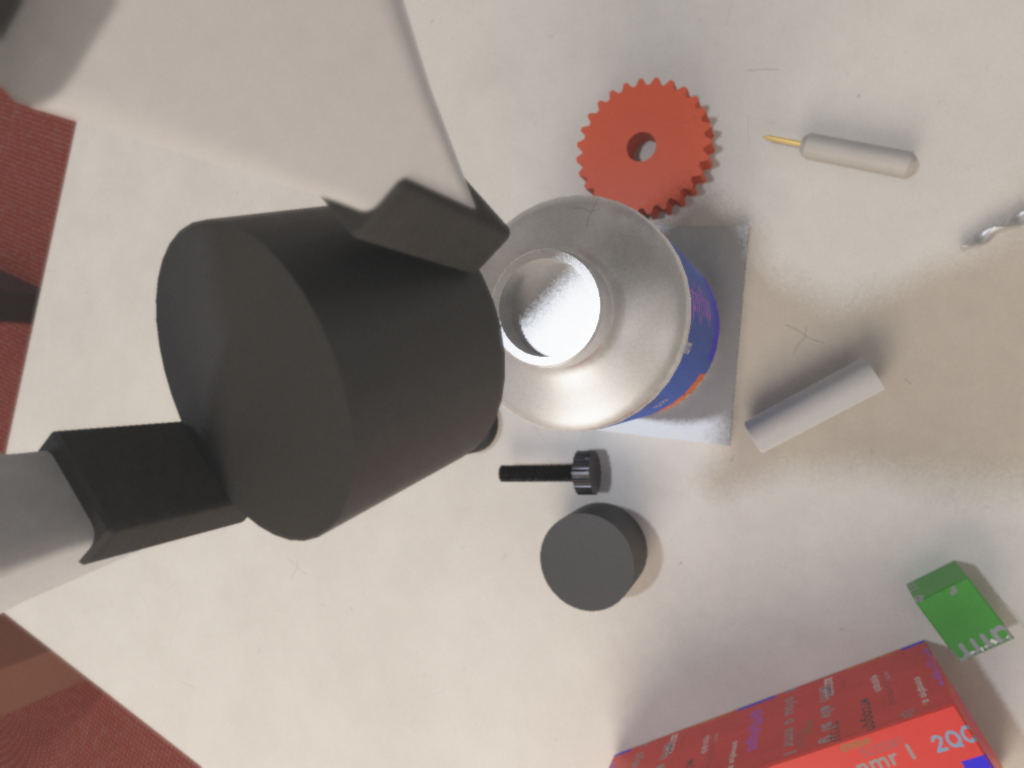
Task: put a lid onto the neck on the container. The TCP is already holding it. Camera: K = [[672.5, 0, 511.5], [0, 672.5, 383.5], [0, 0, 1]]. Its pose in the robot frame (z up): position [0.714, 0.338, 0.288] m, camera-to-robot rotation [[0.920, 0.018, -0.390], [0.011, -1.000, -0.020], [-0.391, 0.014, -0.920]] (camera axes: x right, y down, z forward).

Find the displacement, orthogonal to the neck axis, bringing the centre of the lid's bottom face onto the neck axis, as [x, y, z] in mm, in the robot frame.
[-12.0, 13.1, 0.0]
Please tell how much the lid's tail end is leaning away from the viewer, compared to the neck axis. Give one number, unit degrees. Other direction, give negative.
13
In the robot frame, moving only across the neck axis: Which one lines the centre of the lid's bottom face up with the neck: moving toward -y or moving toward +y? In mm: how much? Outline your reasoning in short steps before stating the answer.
Move toward the bottom of the picture ≈ -10.7 mm, along [-0.18, -0.98, 0.00]
Move away from the viewer ≈ 14.1 mm, along [-0.98, 0.18, 0.00]
y: -10.7 × -0.98 + 14.1 × 0.18 = 13.0 mm
Final answer: 13.0 mm +y
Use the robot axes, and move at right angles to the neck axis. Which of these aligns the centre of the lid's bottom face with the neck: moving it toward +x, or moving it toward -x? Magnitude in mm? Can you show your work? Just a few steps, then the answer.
Move toward the bottom of the picture ≈ -10.7 mm, along [-0.18, -0.98, 0.00]
Move away from the viewer ≈ 14.1 mm, along [-0.98, 0.18, 0.00]
x: -10.7 × -0.18 + 14.1 × -0.98 = -11.9 mm
Final answer: 11.9 mm -x
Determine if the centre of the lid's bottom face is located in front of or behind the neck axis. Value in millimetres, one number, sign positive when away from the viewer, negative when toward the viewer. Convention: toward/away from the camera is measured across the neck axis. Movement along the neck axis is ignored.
-14.1
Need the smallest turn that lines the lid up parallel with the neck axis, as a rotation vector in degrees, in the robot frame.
[-16, 16, 0]
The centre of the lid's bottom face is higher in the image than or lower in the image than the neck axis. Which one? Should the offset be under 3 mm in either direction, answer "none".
lower
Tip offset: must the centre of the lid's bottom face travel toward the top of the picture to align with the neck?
yes
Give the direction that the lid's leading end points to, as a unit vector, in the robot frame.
[0.27, 0.28, -0.92]
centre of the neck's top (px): (543, 307)
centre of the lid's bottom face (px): (401, 337)
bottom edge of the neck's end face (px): (533, 364)
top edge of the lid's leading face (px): (390, 199)
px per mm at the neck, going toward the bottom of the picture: 3.6
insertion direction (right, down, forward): [0.39, -0.01, 0.92]
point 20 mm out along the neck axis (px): (516, 300)
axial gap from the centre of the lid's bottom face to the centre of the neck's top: 92.9 mm
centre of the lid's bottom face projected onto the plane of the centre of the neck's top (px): (584, 354)
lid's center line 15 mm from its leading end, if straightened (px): (337, 332)
